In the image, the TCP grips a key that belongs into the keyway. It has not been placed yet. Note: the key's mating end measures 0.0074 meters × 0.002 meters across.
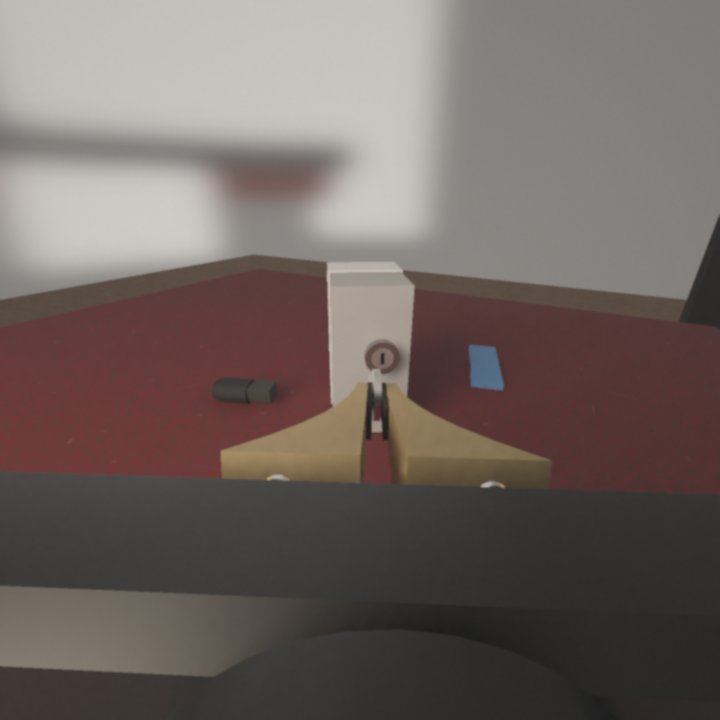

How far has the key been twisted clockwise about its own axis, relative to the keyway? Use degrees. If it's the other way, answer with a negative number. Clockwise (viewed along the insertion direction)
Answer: 1
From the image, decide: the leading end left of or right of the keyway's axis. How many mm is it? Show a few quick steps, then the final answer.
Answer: Leading end at [370, 375], keyway at [382, 358]
Gap along the axis ≈ 18.0 mm
Pushed straight in, it lands at [367, 362]
Its miss has a component of 15.9 px left
Scale that way ≈ 1.66 px/mm
Offset = 15.9 / 1.66 = 9.6 mm
So: left, 9.6 mm
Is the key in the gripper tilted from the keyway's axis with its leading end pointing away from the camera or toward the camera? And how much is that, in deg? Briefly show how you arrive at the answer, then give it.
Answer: If it were straight, the key would be seen about 28° from end-on
It's seen about 12° from end-on
Its tail end leans 28 - 12 = 16° toward the camera, so its leading end points away from the camera
So: away, 16°
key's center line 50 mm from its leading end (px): [377, 398]
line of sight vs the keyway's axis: 26°
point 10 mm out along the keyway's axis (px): [385, 365]
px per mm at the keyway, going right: 1.7
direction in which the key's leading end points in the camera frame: [-0.03, -0.15, 0.99]
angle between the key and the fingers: 4°
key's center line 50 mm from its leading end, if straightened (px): [383, 426]
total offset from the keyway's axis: 9.6 mm
